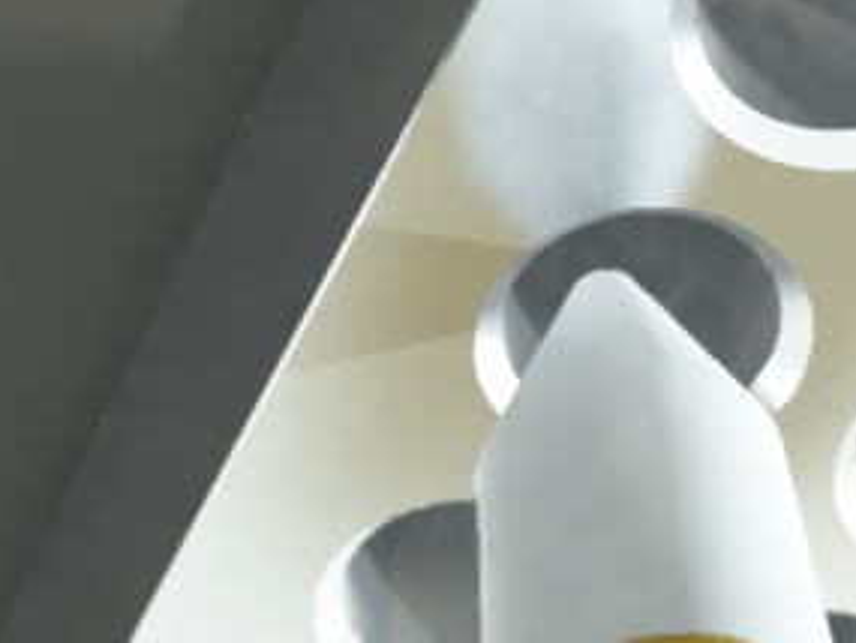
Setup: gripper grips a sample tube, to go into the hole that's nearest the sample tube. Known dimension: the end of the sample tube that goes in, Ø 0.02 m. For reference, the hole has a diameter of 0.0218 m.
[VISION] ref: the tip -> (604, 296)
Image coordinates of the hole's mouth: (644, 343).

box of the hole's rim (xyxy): [501, 228, 785, 450]
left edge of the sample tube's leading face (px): (571, 301)
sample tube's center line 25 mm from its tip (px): (642, 561)
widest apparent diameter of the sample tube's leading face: 68 px
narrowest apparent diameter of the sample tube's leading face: 53 px
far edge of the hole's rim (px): (658, 448)
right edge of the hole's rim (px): (786, 324)
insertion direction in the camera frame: [-0.03, -0.47, 0.88]
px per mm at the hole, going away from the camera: 10.1
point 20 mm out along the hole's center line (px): (675, 547)
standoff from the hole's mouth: 1.8 mm
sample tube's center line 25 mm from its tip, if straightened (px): (639, 562)
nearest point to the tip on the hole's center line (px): (646, 359)
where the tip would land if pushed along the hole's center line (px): (602, 281)
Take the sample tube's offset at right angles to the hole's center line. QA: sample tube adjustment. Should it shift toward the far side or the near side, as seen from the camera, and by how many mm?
Far side, 6.5 mm
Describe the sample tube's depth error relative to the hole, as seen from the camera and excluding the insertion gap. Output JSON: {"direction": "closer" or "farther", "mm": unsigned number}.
{"direction": "closer", "mm": 6.5}
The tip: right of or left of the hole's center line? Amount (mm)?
left, 2.4 mm
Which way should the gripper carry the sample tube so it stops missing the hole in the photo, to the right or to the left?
It should carry it to the right.
